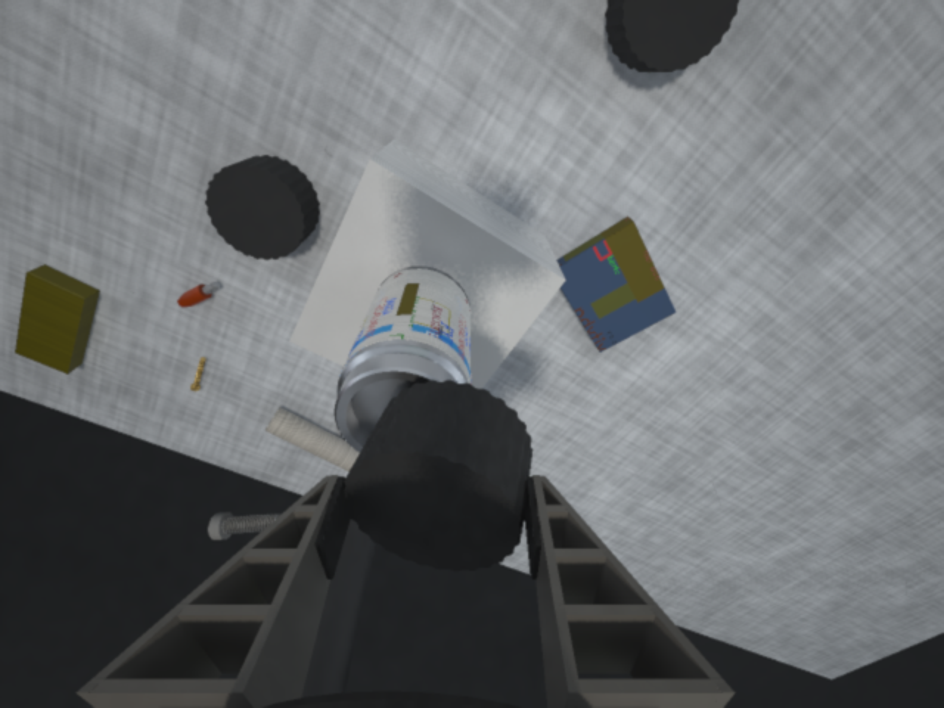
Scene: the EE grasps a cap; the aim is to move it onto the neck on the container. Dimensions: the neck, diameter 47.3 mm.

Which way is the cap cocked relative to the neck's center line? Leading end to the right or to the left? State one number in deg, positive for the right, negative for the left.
12

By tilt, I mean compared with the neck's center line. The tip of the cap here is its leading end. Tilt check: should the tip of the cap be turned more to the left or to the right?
left

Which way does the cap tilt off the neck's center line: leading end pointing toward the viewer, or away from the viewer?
toward

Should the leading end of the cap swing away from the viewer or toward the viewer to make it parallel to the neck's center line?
away

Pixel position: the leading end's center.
(455, 441)

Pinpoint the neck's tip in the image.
(399, 422)

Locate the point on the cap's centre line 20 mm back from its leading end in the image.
(440, 487)

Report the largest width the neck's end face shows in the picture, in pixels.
126

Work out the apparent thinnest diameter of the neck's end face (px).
94

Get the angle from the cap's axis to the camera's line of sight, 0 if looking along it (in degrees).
47

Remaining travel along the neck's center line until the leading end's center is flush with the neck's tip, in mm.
9 mm

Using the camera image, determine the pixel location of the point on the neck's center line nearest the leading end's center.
(396, 440)

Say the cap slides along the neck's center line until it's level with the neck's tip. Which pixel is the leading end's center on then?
(456, 424)
